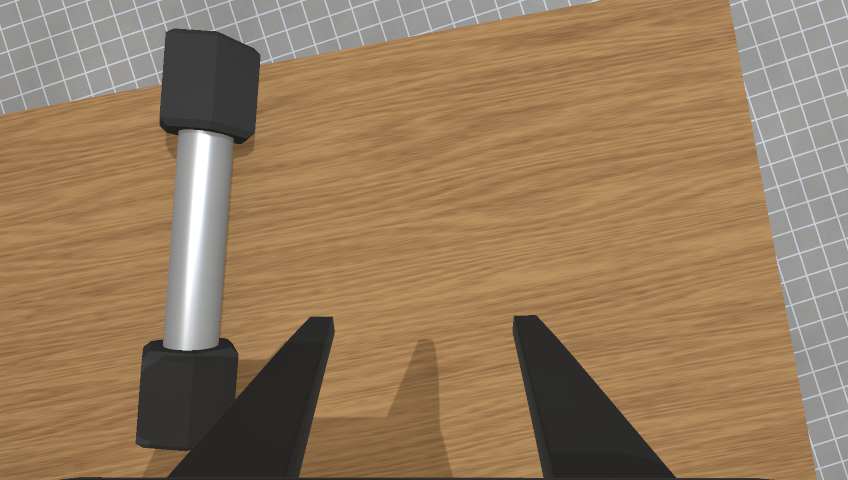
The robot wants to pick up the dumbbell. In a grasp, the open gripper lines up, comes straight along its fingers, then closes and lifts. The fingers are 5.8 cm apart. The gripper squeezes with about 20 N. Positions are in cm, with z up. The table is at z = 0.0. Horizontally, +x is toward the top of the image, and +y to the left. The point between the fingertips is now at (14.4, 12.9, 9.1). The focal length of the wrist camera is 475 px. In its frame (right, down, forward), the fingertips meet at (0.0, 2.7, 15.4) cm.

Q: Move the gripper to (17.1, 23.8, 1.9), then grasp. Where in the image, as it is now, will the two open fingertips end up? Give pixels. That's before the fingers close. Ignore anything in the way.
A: (141, 240) and (260, 239)

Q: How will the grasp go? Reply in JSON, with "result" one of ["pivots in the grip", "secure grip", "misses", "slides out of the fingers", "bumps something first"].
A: {"result": "secure grip"}
